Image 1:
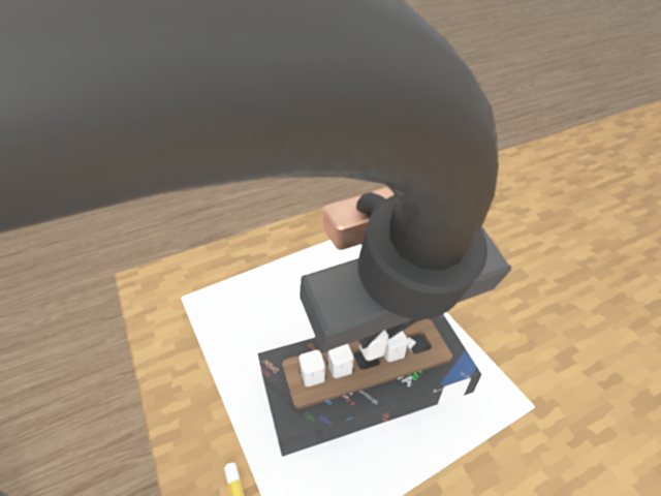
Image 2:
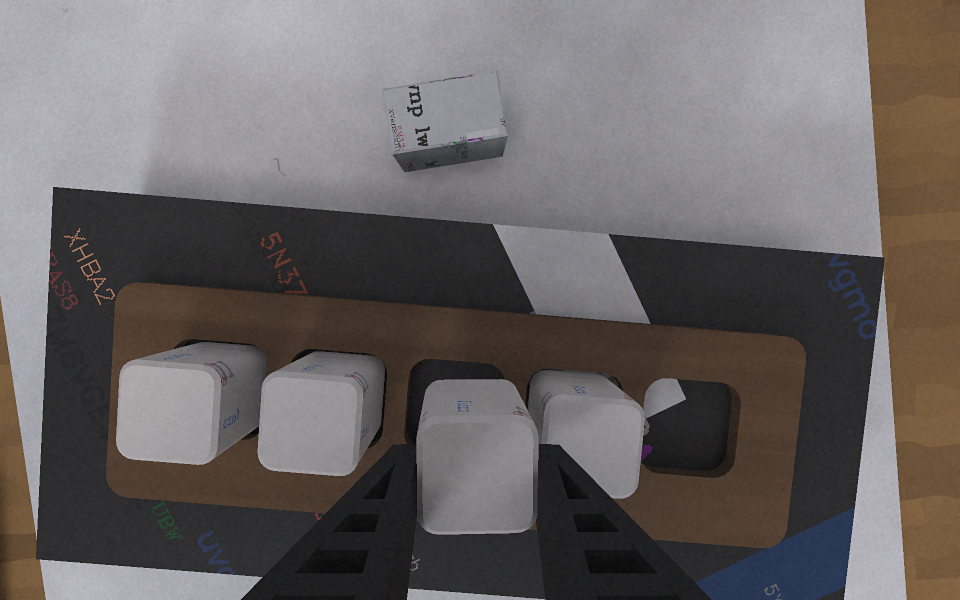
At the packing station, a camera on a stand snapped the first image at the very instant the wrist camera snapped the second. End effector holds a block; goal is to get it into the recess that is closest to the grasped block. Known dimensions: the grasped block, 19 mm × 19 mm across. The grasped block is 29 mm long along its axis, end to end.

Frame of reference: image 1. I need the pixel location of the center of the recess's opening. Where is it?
(366, 357)
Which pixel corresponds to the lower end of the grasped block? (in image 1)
(371, 350)
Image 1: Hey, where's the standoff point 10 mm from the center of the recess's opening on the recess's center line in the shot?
(367, 351)
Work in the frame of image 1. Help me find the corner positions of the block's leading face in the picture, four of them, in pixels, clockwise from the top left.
(359, 345), (375, 339), (384, 354), (367, 360)
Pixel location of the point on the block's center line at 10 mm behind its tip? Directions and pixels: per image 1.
(372, 343)
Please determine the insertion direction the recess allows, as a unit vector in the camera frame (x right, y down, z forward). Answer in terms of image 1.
[0.00, 0.72, 0.70]
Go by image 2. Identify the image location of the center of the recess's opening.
(454, 409)
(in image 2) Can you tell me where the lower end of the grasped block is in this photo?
(471, 424)
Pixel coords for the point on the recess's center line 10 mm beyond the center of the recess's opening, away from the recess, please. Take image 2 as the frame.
(453, 420)
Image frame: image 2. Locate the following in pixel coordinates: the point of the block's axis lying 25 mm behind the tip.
(476, 467)
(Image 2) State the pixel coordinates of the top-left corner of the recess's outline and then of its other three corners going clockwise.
(410, 356), (507, 365), (498, 460), (402, 452)
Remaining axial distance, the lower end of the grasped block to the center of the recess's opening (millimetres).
11 mm
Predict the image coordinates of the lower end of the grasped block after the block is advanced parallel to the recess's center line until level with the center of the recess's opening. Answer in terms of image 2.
(471, 411)
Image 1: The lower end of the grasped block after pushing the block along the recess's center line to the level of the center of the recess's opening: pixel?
(370, 356)
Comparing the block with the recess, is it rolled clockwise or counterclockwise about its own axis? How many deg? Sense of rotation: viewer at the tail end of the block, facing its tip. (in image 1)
Counterclockwise, 5°
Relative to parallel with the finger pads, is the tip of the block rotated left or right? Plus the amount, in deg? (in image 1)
Left, 2°
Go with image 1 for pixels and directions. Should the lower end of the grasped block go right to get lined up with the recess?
No
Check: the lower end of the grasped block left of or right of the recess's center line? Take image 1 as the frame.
Right
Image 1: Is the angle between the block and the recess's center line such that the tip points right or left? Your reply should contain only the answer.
Left
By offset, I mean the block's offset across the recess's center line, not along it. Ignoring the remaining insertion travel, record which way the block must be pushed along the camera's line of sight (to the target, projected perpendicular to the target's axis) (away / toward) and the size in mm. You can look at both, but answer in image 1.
Toward, 2 mm
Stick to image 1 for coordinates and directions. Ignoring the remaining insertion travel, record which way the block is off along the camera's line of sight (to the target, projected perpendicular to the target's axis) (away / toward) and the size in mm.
Away, 2 mm
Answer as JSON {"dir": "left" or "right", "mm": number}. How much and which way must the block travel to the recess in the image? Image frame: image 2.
{"dir": "left", "mm": 4}
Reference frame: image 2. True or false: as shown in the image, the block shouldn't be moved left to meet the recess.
False
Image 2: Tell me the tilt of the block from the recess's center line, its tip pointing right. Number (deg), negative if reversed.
-2
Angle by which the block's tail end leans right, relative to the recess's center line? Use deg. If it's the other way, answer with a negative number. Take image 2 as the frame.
2
